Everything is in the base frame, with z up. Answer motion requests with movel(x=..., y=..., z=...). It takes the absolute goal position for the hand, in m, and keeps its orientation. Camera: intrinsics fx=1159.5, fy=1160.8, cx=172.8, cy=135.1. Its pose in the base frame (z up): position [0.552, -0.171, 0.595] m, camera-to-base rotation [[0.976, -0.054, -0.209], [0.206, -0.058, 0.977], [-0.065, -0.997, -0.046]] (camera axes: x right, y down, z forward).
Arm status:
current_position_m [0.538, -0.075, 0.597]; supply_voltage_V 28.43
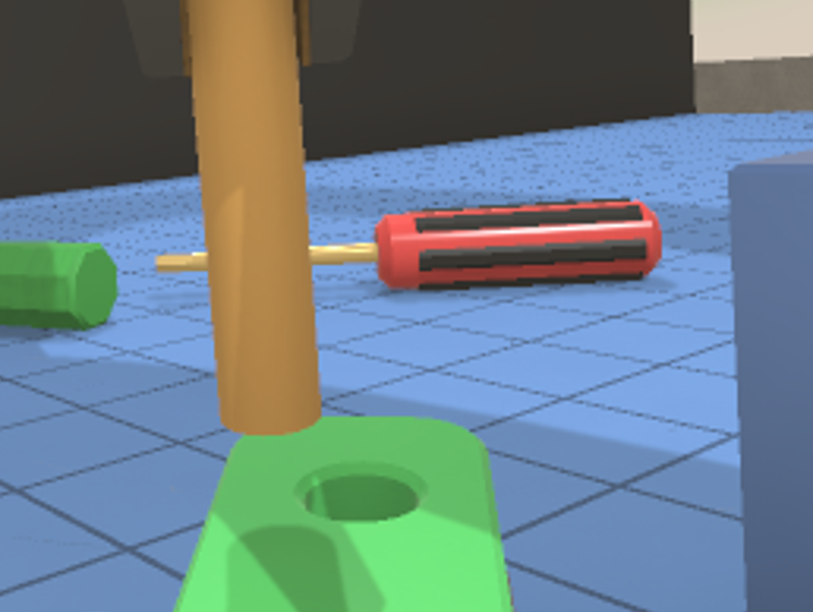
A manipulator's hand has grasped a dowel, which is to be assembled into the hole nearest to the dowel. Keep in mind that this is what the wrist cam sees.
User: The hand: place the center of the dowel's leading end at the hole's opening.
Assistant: movel(x=0.545, y=-0.070, z=0.589)
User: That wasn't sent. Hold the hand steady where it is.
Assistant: movel(x=0.538, y=-0.075, z=0.597)
